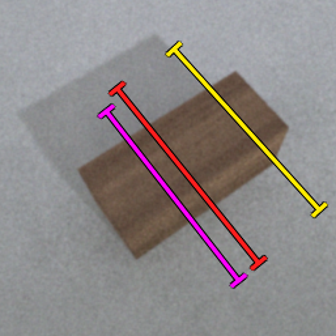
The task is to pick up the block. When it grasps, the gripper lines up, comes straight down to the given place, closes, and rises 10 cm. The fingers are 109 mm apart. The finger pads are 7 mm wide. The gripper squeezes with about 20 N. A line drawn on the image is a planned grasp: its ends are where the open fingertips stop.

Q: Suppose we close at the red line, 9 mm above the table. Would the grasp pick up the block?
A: Yes
